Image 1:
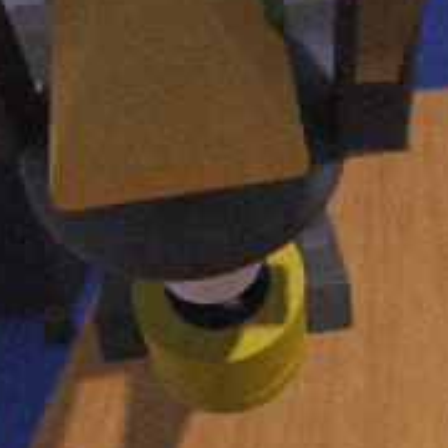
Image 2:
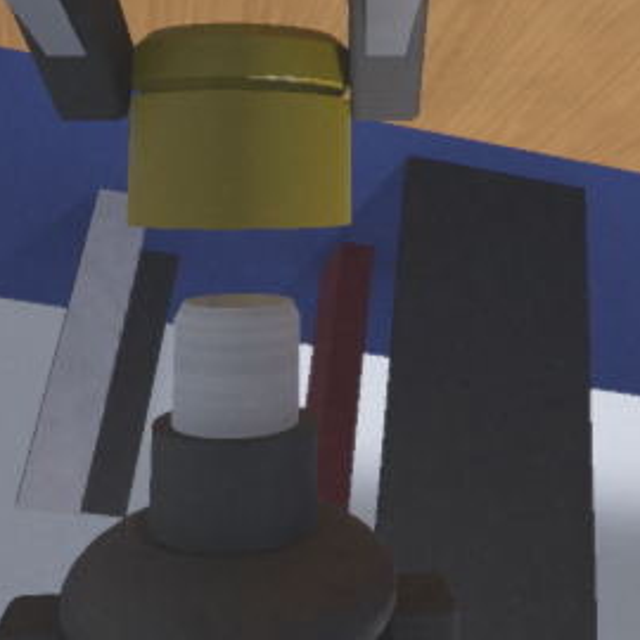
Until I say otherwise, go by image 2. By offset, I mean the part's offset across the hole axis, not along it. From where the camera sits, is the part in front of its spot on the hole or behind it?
behind
